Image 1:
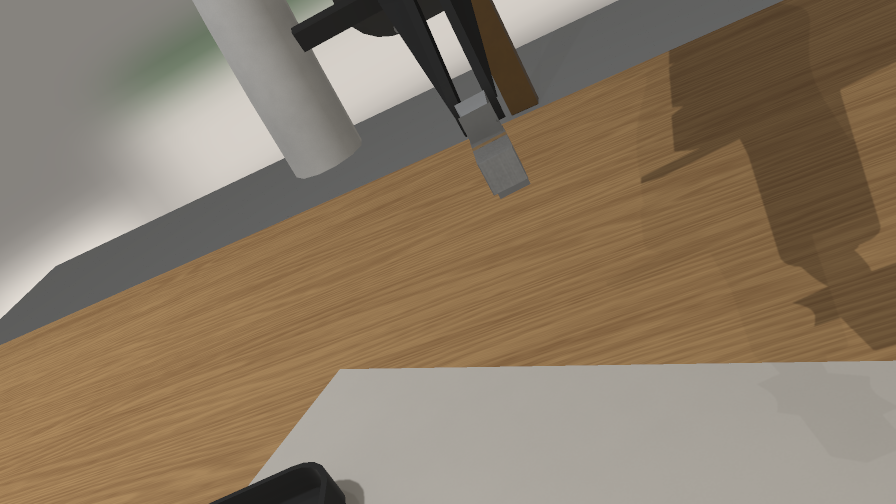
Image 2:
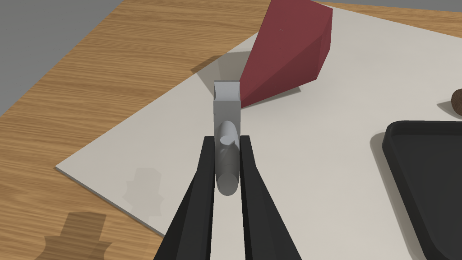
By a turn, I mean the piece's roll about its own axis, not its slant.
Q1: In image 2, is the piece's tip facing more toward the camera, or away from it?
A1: Away

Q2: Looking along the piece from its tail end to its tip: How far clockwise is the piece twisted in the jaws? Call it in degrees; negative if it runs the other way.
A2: 0.6
